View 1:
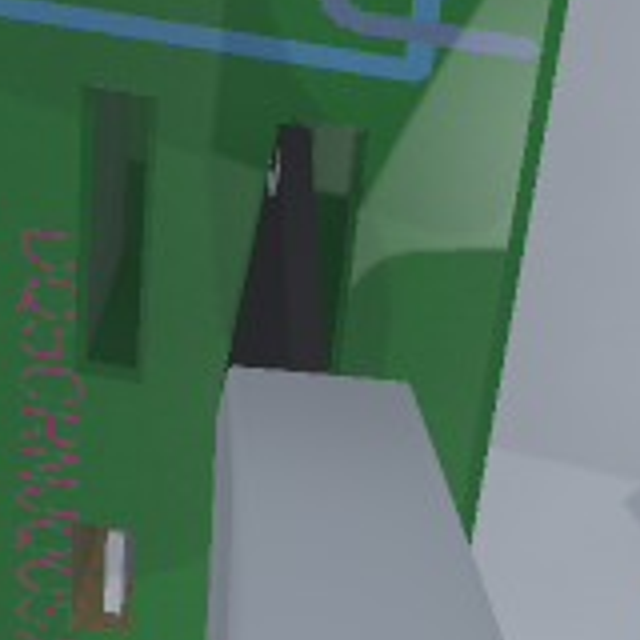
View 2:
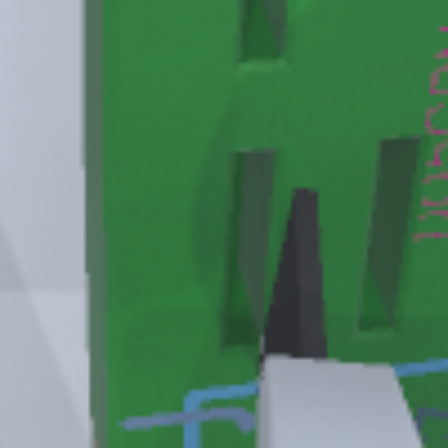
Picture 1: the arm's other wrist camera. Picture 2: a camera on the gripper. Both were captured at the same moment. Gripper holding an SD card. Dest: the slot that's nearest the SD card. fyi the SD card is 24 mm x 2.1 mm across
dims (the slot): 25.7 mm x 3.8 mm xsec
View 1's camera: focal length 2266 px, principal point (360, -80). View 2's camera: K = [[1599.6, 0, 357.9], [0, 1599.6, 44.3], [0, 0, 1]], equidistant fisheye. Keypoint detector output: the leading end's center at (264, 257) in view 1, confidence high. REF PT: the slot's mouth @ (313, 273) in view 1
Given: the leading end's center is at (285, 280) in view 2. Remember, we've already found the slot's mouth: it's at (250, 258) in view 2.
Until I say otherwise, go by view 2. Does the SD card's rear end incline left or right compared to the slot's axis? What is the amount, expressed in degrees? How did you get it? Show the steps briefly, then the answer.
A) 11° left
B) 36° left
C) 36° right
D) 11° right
Leading end at (285, 280)
10 mm back along its center line: (288, 353)
If it were straight, that would be at (309, 352)
The difference has a component of 20.3 px left
At about 10.72 px/mm, that's 20.3 / 10.72 = 1.9 mm
Its rear end leans asin(1.9 / 10) = 11° that way, so its leading end points right
Answer: A

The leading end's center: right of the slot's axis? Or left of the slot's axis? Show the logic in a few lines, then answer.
Leading end at (285, 280), slot at (250, 258)
Gap along the axis ≈ 1.4 mm
Pushed straight in, it lands at (282, 270)
Its miss has a component of 26.7 px right
Scale that way ≈ 10.22 px/mm
Offset = 26.7 / 10.22 = 2.6 mm
Answer: right

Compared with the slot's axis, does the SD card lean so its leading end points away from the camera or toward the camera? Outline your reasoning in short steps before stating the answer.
If it were straight, the SD card would be seen about 46° from end-on
It's seen about 43° from end-on
Its rear end leans 46 - 43 = 3° toward the camera, so its leading end points away from the camera
Answer: away

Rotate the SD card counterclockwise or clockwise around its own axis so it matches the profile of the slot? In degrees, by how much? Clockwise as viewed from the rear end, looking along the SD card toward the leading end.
counterclockwise, 6°

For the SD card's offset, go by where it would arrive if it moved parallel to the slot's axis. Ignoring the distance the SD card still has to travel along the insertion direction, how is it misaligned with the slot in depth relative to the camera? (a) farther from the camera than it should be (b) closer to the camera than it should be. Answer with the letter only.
a

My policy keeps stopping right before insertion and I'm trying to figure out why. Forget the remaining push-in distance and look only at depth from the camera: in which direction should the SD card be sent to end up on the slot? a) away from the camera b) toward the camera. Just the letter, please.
b
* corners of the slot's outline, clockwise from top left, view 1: (300, 126), (357, 136), (325, 407), (273, 399)
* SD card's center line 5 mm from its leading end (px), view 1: (266, 309)
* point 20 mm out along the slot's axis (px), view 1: (263, 492)
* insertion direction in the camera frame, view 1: [0.14, -0.55, 0.82]
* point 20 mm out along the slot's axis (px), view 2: (296, 409)
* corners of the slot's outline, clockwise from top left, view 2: (236, 157), (277, 153), (262, 348), (225, 352)
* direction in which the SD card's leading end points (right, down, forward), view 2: [-0.06, -0.57, 0.82]
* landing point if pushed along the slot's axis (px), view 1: (268, 243)
